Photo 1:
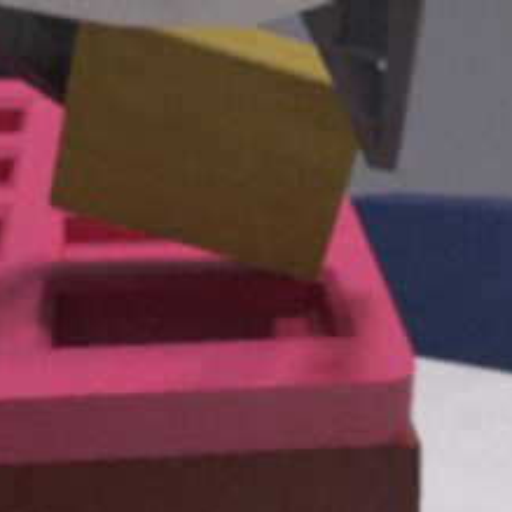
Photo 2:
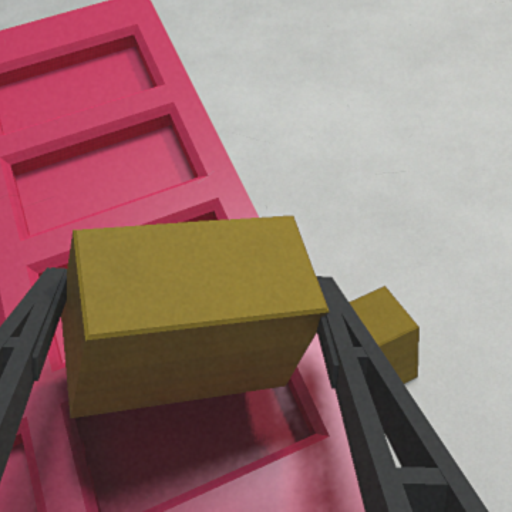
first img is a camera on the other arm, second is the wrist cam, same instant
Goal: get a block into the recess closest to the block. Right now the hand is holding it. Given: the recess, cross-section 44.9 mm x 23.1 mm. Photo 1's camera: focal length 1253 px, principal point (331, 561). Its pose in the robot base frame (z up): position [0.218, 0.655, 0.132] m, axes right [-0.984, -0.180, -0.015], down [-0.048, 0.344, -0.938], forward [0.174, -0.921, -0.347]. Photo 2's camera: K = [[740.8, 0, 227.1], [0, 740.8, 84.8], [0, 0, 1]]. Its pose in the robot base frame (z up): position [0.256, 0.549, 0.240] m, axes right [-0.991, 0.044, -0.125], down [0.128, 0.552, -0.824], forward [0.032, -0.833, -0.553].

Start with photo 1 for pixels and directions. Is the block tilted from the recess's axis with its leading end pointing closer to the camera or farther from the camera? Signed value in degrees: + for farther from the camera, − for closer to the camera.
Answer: -1

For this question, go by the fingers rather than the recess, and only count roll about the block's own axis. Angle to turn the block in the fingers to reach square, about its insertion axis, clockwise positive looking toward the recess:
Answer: +14°

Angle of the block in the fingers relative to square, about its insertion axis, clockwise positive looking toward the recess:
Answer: -14°

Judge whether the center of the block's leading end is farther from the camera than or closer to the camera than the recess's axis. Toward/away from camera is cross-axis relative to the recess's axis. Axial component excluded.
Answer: Farther

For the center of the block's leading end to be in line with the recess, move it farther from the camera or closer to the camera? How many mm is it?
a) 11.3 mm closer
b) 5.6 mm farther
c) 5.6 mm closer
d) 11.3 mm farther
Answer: a

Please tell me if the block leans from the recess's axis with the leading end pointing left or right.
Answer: Left

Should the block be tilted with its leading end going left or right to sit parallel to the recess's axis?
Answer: Right

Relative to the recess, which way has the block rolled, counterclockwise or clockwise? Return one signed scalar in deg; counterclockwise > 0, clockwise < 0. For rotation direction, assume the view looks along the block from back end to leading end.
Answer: -9
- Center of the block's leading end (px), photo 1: (190, 225)
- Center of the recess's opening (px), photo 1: (194, 305)
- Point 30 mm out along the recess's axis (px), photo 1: (186, 114)
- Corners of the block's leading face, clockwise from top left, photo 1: (74, 170), (315, 240), (313, 282), (51, 207)
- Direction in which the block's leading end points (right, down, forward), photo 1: [-0.29, 0.80, 0.52]
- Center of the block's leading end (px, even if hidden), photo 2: (172, 351)
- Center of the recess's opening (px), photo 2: (192, 419)
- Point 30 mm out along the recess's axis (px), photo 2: (182, 364)
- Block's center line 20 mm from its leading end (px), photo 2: (190, 299)
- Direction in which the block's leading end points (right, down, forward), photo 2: [-0.22, 0.72, 0.65]
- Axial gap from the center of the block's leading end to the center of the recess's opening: 8.9 mm
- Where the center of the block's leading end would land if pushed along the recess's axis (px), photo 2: (175, 367)
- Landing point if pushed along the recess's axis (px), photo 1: (193, 276)
